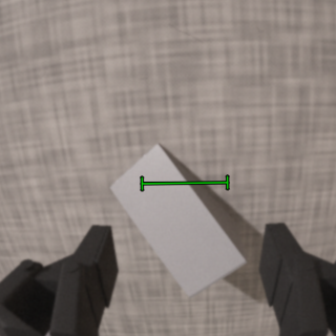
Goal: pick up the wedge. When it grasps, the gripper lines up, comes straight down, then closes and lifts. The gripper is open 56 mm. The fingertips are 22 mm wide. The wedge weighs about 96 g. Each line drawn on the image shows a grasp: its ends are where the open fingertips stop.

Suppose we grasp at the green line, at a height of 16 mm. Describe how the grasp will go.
It slips out of the fingers as they lift.
